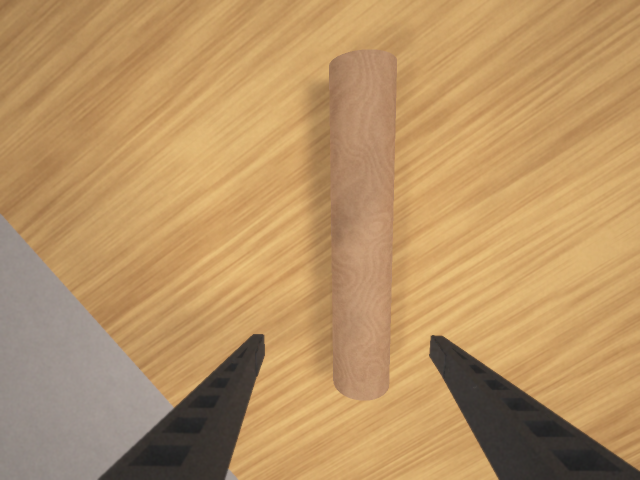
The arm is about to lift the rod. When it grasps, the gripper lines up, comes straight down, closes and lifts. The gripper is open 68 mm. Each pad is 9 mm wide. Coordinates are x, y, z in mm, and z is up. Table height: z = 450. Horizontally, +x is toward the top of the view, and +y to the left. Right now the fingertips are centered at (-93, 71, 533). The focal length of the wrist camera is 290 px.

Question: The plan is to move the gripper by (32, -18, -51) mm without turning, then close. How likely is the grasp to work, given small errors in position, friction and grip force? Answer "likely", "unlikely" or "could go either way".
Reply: unlikely

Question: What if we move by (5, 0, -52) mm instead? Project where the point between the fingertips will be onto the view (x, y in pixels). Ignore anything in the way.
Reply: (340, 290)

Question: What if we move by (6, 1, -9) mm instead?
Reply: (344, 321)

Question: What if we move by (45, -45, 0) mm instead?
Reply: (466, 236)

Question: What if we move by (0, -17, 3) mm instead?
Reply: (390, 349)
